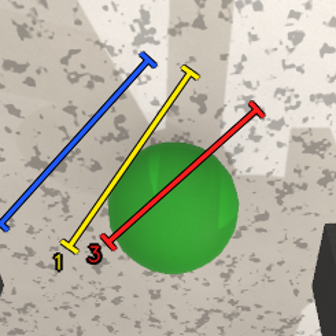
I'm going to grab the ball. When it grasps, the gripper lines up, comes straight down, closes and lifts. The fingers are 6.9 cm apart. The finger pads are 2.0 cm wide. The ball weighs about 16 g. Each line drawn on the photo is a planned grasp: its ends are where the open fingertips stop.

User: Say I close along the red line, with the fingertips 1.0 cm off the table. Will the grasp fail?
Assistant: No.
